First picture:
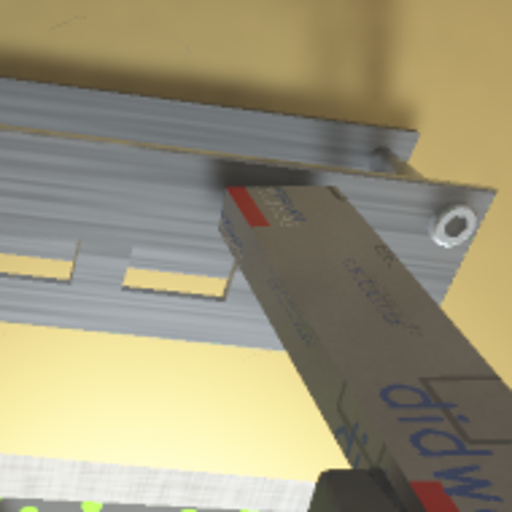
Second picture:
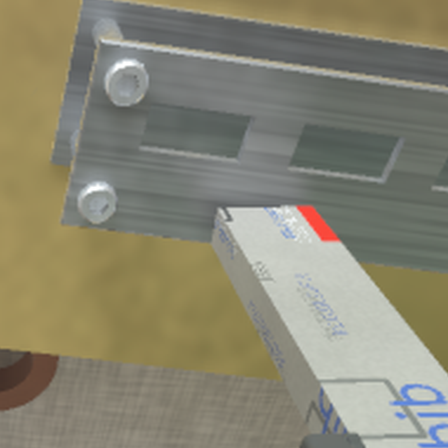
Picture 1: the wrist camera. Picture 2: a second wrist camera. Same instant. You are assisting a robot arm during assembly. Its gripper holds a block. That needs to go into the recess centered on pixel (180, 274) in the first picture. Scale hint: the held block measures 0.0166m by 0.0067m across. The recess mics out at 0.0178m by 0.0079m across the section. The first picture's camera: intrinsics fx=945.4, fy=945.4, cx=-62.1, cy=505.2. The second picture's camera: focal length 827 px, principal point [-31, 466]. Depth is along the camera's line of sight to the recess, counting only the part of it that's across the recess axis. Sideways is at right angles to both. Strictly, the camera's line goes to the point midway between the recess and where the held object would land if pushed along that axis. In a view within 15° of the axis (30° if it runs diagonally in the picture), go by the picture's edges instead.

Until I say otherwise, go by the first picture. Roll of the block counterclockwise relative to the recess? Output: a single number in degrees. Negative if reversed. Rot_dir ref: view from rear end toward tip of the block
+8
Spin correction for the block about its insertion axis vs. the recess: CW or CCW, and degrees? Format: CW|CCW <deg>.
CW 8
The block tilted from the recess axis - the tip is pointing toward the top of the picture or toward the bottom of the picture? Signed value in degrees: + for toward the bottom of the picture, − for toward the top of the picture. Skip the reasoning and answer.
-2
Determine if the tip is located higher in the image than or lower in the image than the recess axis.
Higher
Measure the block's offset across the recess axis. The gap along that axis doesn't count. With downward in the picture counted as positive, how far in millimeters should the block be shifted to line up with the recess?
+12 mm
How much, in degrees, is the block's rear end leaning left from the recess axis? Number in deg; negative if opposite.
+1
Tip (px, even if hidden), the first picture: [274, 205]
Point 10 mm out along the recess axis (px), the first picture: [194, 302]
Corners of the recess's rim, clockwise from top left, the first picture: [133, 245], [240, 257], [224, 302], [121, 290]
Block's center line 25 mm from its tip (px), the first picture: [326, 280]
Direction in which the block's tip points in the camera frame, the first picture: [-0.01, -0.64, 0.77]
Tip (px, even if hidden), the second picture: [259, 223]
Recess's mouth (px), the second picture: [345, 154]
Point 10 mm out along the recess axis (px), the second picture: [366, 177]
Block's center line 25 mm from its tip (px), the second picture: [303, 290]
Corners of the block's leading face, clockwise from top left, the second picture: [220, 210], [304, 209], [297, 235], [215, 237]
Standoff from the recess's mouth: 2 mm
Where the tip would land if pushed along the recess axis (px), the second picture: [257, 219]
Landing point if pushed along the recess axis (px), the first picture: [271, 202]
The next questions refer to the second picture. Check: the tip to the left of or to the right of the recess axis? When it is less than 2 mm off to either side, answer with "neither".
Left
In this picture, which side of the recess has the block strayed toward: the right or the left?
It has strayed toward the left.
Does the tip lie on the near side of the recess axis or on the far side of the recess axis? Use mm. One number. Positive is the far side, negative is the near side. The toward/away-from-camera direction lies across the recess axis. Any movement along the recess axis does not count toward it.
0
